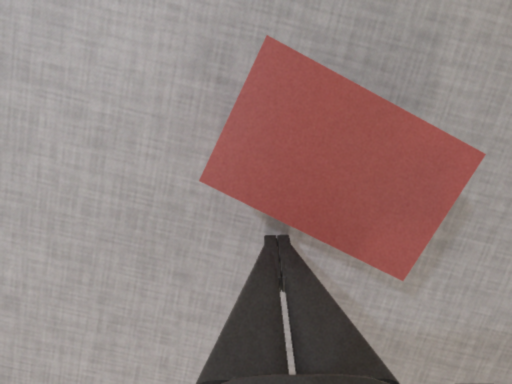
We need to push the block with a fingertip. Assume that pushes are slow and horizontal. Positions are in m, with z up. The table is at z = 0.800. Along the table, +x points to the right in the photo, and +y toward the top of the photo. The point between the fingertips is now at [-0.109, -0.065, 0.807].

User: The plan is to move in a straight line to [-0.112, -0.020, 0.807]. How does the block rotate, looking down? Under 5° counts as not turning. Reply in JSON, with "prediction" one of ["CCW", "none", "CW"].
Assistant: {"prediction": "CW"}

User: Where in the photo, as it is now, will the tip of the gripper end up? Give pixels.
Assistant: [271, 170]

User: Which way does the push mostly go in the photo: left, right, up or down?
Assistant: up

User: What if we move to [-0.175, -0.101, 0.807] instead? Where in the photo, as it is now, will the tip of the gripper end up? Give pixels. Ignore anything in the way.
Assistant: [174, 293]

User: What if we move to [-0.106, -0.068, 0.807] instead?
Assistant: [281, 244]
